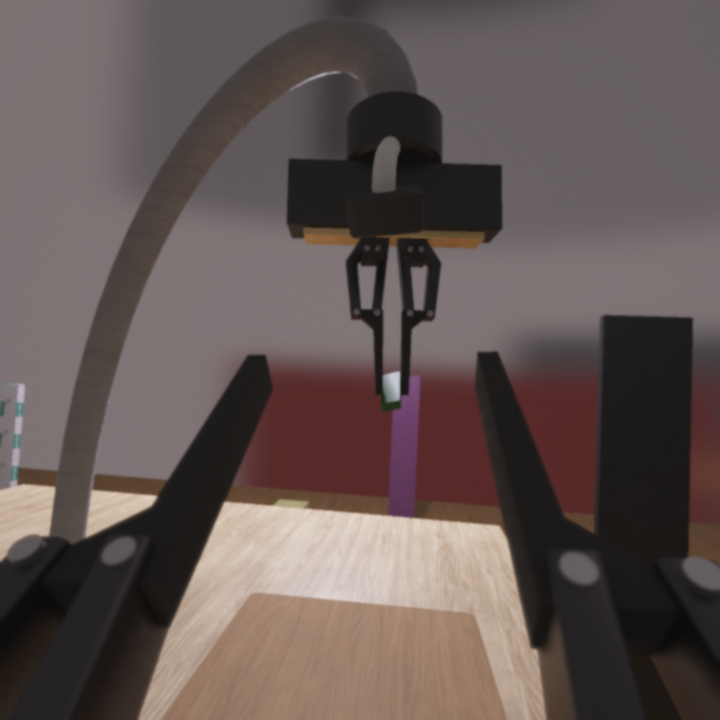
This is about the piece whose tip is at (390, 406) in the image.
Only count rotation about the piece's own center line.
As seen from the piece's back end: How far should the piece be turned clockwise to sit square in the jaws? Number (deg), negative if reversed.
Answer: -16.4

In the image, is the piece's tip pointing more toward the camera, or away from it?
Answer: Toward
